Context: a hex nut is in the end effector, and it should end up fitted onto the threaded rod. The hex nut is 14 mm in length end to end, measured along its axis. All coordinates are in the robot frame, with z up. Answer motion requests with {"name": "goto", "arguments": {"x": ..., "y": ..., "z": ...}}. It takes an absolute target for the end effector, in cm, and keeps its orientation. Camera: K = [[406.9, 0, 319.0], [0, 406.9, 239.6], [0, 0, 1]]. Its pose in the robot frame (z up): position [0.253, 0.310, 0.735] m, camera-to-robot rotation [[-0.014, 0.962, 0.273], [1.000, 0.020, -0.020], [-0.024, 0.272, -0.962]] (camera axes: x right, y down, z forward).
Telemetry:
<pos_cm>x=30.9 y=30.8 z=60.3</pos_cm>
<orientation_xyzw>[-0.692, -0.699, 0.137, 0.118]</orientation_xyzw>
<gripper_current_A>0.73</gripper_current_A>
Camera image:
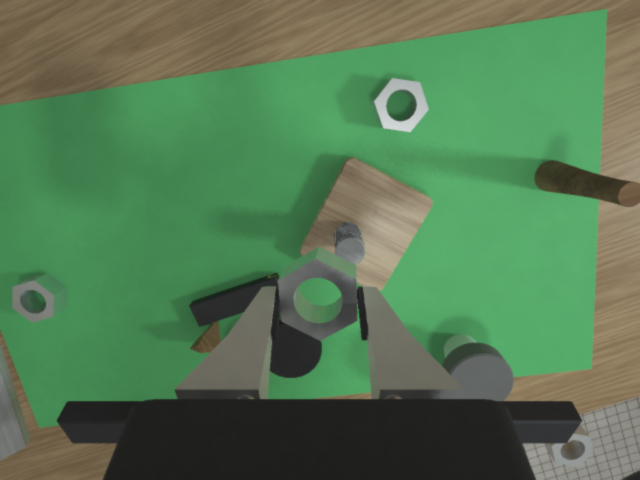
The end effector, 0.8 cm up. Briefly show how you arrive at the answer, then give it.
Now at x=30.9 y=30.8 z=60.3
Move by x=0.0 y=0.0 z=0.8
x: 30.9 + 0.0 = 30.9
y: 30.8 + 0.0 = 30.8
z: 60.3 + 0.8 = 61.1
Answer: {"name": "goto", "arguments": {"x": 30.9, "y": 30.8, "z": 61.1}}
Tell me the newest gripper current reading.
0.73 A
